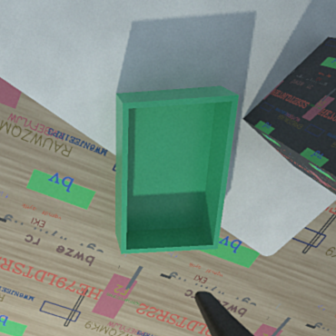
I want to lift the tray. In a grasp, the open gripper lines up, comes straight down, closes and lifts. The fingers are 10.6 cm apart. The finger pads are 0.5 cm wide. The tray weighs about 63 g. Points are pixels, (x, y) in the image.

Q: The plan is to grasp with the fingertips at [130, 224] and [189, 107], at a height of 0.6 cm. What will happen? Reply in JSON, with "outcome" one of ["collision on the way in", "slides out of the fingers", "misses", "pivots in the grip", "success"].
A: {"outcome": "collision on the way in"}
